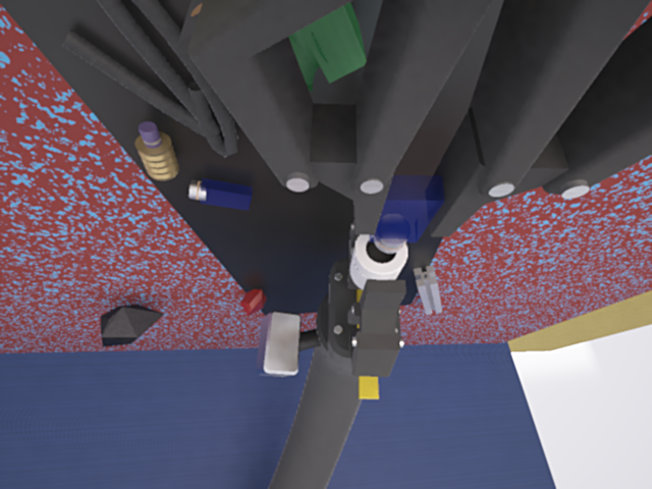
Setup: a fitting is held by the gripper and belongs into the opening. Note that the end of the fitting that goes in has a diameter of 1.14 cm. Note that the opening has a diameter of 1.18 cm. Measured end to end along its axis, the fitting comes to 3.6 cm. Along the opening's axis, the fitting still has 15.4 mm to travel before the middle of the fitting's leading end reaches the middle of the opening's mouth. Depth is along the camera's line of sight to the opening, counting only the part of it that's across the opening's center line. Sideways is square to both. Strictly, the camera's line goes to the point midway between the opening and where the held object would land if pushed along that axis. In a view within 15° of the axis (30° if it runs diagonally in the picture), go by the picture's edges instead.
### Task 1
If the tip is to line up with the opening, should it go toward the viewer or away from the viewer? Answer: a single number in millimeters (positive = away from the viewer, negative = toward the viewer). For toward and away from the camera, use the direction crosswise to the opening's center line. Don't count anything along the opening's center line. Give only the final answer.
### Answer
3.1

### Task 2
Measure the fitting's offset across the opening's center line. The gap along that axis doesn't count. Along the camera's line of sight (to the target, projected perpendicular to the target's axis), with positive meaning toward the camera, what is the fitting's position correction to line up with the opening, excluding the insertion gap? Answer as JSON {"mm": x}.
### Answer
{"mm": -3.1}

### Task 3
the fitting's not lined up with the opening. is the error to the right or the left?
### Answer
to the right

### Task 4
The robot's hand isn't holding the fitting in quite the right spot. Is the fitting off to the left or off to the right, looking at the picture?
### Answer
It's off to the right.

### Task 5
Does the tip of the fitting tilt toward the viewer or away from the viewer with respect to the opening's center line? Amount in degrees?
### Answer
away, 7°
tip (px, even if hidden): (389, 238)
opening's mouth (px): (381, 249)
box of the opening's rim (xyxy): [367, 236, 395, 262]
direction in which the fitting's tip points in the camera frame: [0.02, 0.35, 0.94]
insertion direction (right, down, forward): [-0.01, 0.46, 0.89]
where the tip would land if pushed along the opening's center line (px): (382, 256)
